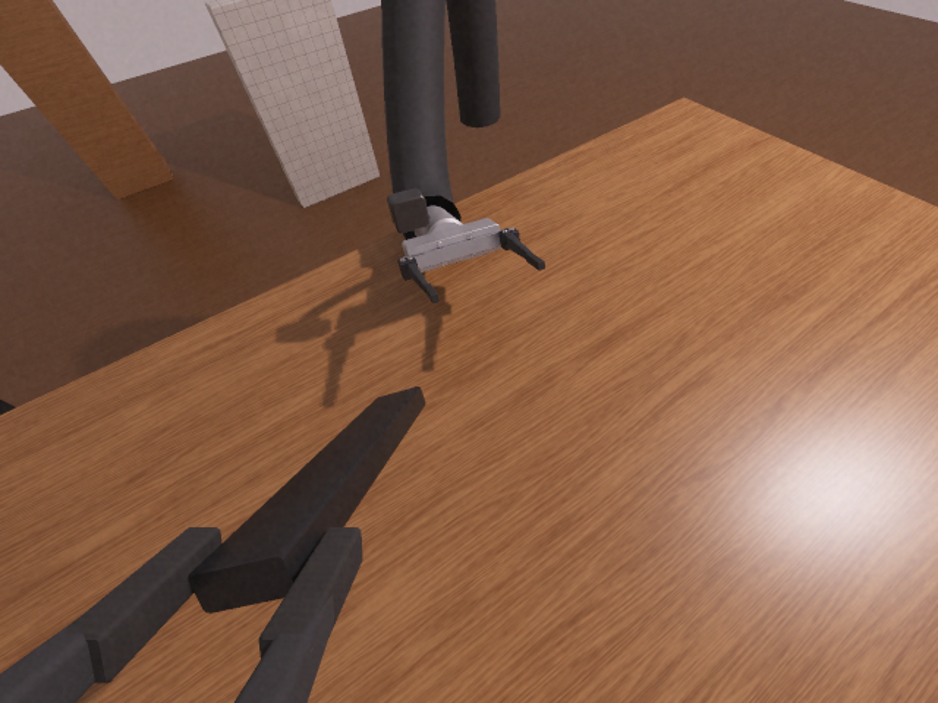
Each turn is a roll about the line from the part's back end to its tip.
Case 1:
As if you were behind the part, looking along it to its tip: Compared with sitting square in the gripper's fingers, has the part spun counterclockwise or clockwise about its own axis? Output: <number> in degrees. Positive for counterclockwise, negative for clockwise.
17
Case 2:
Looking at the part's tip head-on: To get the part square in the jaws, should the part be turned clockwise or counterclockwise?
Counterclockwise
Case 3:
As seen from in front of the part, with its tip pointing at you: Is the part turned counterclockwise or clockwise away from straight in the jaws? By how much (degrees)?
Clockwise, 17 degrees
